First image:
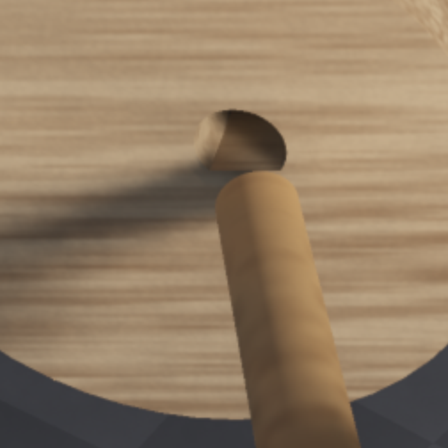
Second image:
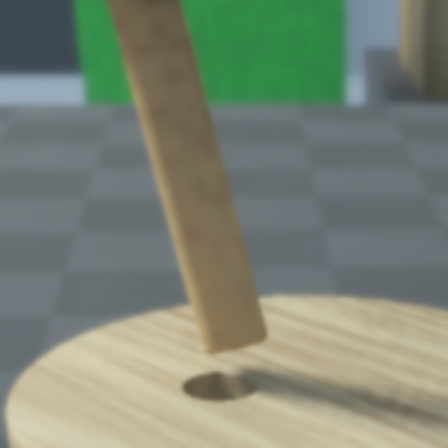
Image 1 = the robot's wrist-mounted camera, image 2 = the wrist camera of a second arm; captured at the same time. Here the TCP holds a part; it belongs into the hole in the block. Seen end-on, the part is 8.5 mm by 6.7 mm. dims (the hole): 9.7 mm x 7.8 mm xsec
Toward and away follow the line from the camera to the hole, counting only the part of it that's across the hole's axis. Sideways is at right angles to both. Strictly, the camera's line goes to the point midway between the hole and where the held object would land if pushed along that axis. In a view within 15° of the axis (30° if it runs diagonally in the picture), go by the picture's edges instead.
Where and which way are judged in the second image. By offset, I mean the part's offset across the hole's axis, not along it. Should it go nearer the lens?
Yes
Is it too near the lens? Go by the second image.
No
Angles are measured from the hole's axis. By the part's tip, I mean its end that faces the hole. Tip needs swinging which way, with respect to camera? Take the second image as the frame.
Away from the camera.
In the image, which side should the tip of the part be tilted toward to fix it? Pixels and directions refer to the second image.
Left
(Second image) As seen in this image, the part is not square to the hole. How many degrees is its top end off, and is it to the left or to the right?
12 degrees, to the left
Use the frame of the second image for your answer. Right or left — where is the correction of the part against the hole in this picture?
Left
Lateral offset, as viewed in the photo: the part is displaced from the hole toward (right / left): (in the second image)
Right
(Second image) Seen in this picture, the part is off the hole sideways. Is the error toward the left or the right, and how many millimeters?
Toward the right, 2 mm
